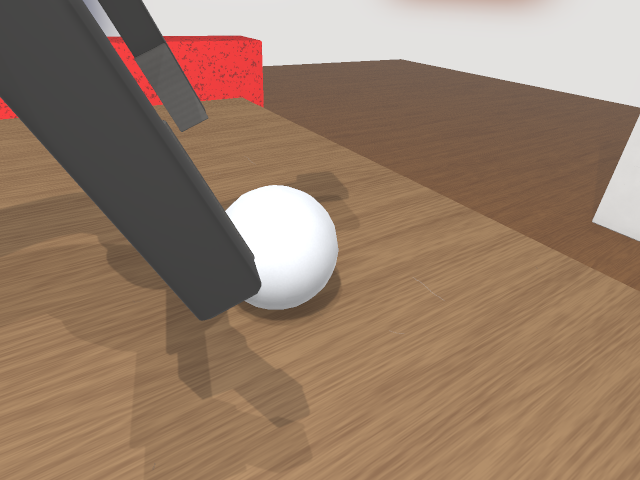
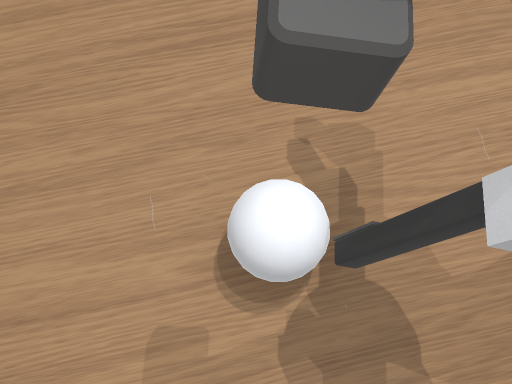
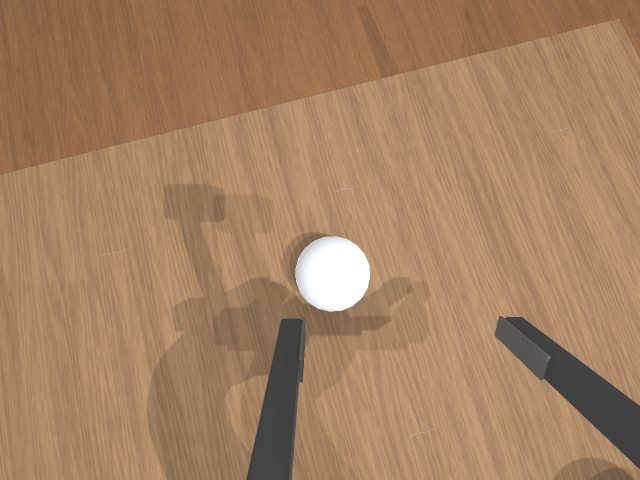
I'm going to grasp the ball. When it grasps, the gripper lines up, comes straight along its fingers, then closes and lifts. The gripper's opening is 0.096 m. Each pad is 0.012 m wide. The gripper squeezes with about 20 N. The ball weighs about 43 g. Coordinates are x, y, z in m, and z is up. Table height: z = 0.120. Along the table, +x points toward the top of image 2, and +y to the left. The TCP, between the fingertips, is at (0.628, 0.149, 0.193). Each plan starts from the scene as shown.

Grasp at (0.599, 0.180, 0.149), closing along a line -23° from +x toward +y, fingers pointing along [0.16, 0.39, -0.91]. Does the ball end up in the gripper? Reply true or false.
true

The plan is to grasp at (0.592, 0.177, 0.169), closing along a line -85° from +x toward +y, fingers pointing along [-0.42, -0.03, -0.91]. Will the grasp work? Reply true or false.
false

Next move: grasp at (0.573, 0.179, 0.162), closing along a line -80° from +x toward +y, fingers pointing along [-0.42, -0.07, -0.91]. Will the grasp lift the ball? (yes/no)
no

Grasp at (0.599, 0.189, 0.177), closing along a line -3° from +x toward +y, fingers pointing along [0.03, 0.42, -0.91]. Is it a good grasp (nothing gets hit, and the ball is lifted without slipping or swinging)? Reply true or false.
false

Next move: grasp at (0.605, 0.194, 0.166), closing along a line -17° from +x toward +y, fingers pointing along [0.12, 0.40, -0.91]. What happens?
It slips out of the fingers as they lift.

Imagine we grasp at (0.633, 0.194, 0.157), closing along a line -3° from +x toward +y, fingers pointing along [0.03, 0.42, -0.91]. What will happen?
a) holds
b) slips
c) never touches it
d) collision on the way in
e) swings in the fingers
d

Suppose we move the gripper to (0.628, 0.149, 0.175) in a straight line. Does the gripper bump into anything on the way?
No

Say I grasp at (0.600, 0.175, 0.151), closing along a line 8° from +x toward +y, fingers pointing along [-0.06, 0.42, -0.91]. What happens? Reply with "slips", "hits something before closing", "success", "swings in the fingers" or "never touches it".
success

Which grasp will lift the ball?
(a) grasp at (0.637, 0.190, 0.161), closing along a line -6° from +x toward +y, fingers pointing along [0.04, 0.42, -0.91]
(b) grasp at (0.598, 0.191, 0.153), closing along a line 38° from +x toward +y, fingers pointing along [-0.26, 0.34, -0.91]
(b)

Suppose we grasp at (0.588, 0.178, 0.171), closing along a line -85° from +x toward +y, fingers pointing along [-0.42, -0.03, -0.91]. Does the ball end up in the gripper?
No.
